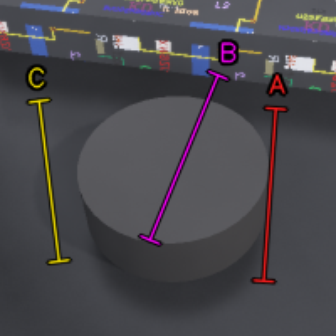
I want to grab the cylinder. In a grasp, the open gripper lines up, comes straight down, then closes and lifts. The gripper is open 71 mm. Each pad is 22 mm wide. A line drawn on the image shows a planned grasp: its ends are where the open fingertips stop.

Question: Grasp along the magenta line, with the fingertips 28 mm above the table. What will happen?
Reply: The fingers miss it, and close on air.
